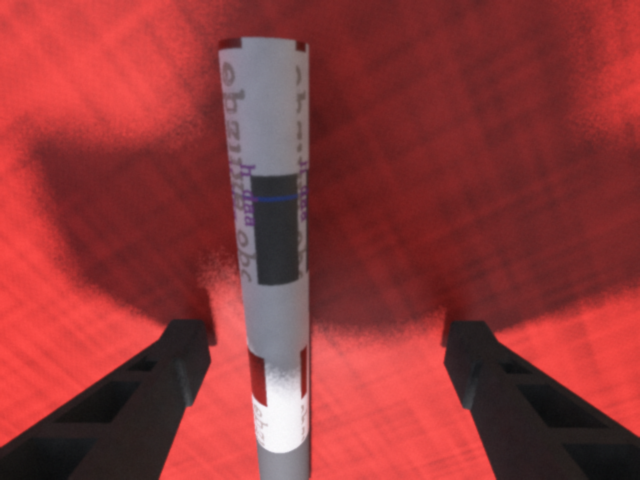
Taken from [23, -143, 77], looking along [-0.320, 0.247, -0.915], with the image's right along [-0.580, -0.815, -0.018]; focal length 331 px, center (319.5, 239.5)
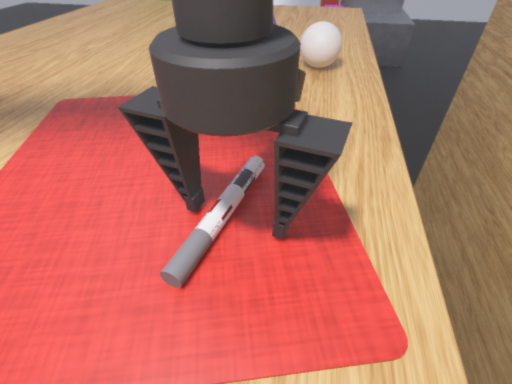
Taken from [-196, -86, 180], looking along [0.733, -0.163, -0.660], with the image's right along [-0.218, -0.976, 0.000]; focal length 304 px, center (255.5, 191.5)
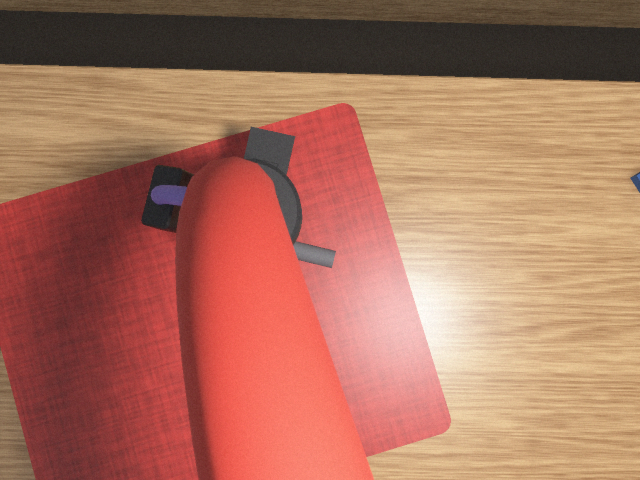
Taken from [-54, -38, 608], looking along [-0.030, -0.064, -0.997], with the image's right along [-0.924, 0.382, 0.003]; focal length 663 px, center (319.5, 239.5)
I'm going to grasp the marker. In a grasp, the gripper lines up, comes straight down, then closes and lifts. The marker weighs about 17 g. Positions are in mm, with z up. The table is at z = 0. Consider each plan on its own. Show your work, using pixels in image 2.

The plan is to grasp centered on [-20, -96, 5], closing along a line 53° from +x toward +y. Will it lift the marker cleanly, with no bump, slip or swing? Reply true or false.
Open fingertips: [186, 200] and [256, 224]
Their height above the table: 5 mm
Way in: clear.
The fingers overlap it by 11 mm from their tips.
Width at the pads: 15 mm
Once gripped, the pads press on it head-on.
Weight: about 17 g
Center of mass: [222, 210], 0 mm horizontally from the middle of where it's gripped
The pads can hold that.
Answer: true

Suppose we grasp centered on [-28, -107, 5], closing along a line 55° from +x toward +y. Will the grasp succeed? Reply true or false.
Open fingertips: [200, 206] and [275, 229]
Their height above the table: 5 mm
Way in: clear.
The fingers overlap it by 11 mm from their tips.
Width at the pads: 15 mm
Once gripped, the pads press on it head-on.
Weight: about 17 g
Center of mass: [222, 210], 0 mm horizontally from the middle of where it's gripped
The pads can hold that.
Answer: true

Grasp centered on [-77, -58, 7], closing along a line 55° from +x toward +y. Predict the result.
Open fingertips: [133, 264] and [218, 297]
Their height above the table: 7 mm
Way in: clear.
The fingers overlap it by 9 mm from their tips.
Width at the pads: 15 mm
Once gripped, the pads press on it head-on.
Weight: about 17 g
Center of mass: [222, 210], 67 mm horizontally from the middle of where it's gripped
The pads can hold that.
Answer: It's held firmly, and lifts cleanly.

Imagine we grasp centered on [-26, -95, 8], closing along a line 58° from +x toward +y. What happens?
Open fingertips: [184, 205] and [259, 225]
Their height above the table: 8 mm
Way in: clear.
The fingers overlap it by 8 mm from their tips.
Width at the pads: 16 mm
Once gripped, the pads press on it about 5° from head-on.
Weight: about 17 g
Center of mass: [222, 210], 5 mm horizontally from the middle of where it's gripped
The pads can hold that.
Answer: It's held firmly, and lifts cleanly.
